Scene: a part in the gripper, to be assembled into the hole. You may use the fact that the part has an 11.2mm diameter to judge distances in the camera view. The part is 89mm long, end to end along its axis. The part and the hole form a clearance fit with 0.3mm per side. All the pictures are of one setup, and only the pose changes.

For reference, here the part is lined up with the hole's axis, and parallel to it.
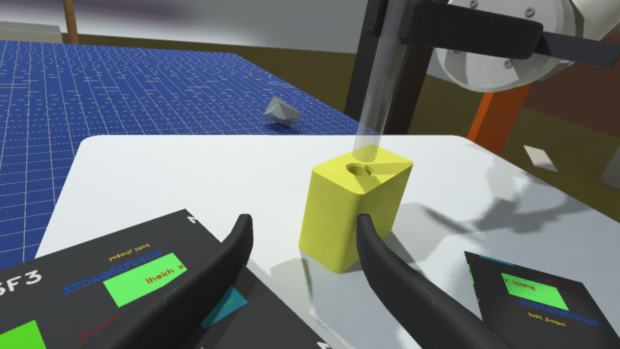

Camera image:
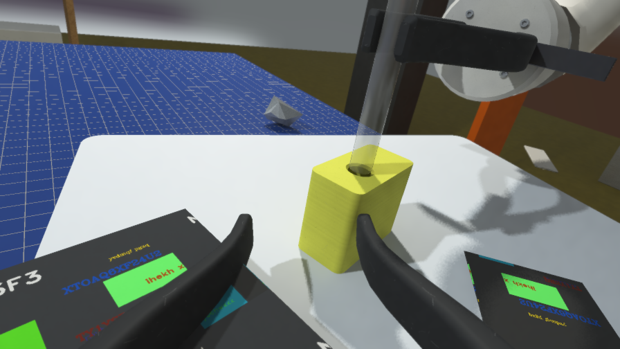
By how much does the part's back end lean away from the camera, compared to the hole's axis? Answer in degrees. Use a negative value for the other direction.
0.0
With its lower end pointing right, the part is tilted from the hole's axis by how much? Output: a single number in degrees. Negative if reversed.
0.0
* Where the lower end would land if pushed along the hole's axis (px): (359, 169)
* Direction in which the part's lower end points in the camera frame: [-0.16, 0.88, 0.45]

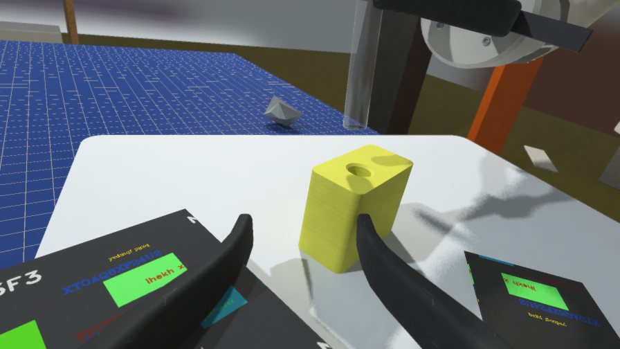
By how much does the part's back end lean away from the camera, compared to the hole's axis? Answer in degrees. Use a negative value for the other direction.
3.9
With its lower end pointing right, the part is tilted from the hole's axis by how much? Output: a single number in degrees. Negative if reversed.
6.0
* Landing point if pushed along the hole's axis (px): (346, 162)
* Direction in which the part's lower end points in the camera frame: [-0.08, 0.92, 0.37]

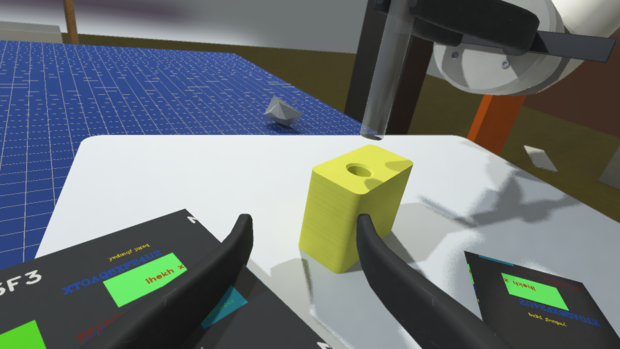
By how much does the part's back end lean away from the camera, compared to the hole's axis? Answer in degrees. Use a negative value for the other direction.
7.0
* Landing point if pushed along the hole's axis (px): (363, 168)
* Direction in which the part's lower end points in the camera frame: [-0.18, 0.92, 0.34]

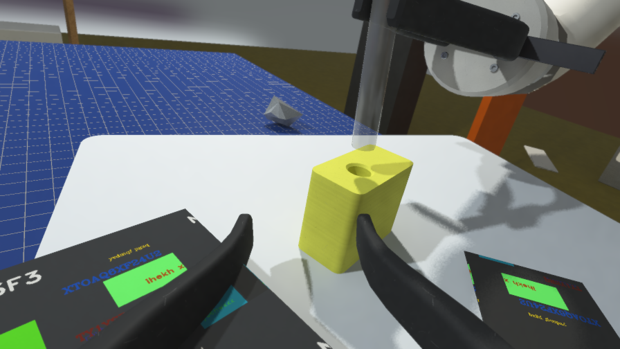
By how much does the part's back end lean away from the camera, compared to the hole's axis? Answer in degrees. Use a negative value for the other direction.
3.0
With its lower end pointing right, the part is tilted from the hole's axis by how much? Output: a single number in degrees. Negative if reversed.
4.7
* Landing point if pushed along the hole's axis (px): (357, 170)
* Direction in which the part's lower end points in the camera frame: [-0.10, 0.92, 0.39]

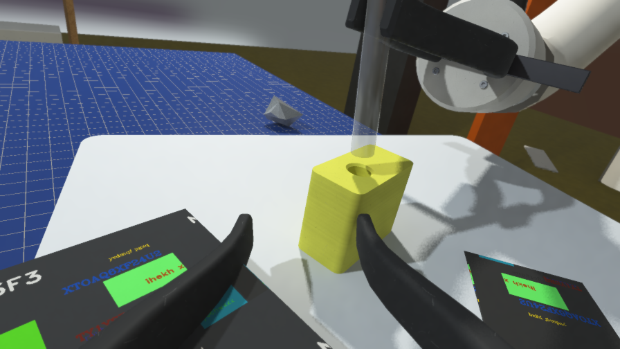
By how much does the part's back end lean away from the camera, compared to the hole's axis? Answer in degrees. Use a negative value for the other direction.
3.4
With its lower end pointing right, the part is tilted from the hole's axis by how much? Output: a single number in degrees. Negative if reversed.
6.6
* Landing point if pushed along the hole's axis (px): (357, 170)
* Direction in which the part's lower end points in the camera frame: [-0.07, 0.92, 0.38]

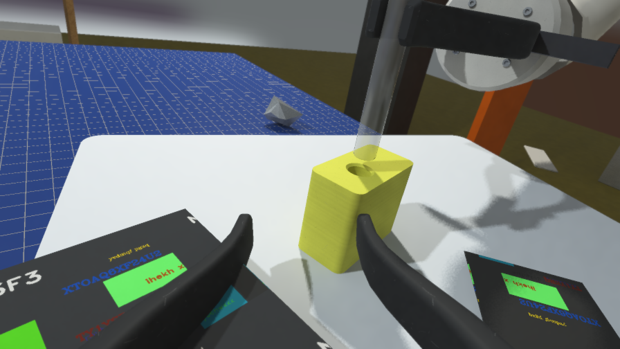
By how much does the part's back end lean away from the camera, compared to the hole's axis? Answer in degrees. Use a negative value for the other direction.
-0.2
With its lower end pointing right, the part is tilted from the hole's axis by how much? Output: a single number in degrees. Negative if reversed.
0.3
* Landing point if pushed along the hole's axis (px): (361, 166)
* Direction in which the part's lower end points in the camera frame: [-0.16, 0.88, 0.45]
